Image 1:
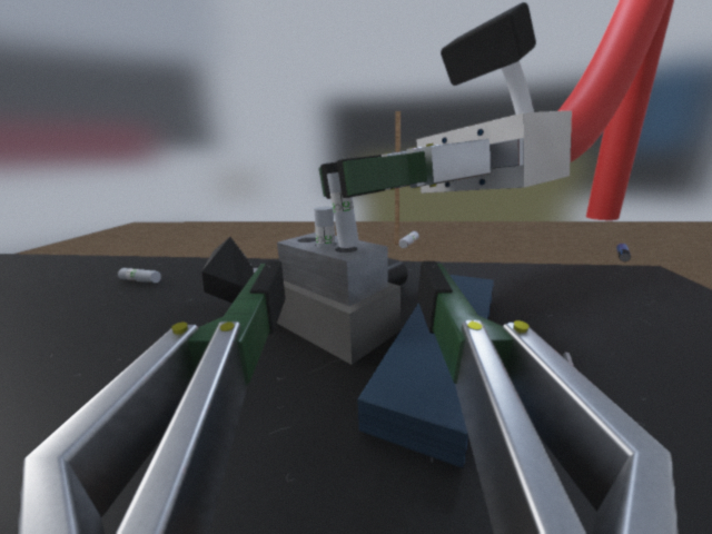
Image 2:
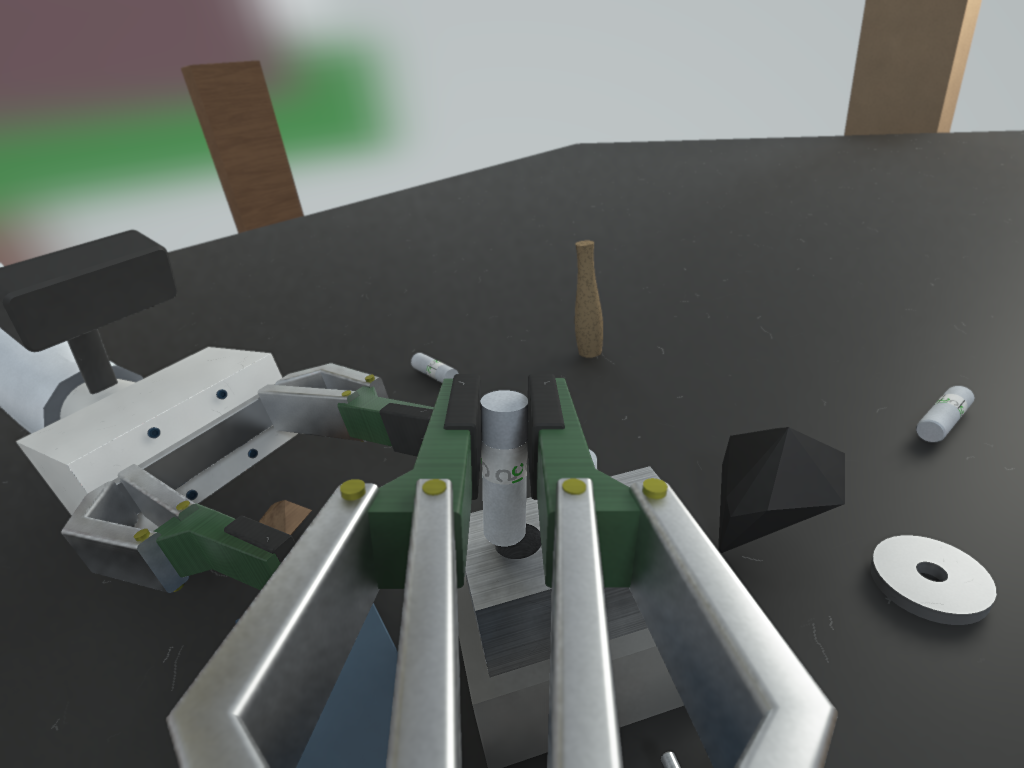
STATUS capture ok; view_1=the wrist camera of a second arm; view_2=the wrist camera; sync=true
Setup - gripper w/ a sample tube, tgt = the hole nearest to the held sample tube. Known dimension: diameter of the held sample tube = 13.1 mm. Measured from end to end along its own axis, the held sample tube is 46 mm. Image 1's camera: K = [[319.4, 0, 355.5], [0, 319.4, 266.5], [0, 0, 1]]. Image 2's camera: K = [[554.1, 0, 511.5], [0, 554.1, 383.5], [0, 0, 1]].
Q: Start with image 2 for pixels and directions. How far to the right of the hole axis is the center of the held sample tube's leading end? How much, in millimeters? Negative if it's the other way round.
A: -4
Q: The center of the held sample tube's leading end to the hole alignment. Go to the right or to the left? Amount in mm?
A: right, 4 mm
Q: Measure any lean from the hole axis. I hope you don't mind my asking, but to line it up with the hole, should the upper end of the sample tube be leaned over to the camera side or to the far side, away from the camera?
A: Camera side
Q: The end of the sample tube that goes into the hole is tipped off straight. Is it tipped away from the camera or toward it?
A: toward
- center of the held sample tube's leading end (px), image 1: (349,245)
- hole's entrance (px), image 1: (346,249)
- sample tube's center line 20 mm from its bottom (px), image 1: (344,215)
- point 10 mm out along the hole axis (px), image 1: (345,234)
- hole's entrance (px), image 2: (518,540)
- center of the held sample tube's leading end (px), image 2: (504,533)
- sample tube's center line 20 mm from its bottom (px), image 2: (504,479)
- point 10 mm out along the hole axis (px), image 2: (514,516)
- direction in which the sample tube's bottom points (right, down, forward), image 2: [0.00, 0.90, 0.43]
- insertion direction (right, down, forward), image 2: [0.11, 0.87, 0.48]
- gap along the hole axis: 3 mm
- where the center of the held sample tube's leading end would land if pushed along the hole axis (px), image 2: (505,541)
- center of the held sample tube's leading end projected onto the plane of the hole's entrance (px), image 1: (349,250)
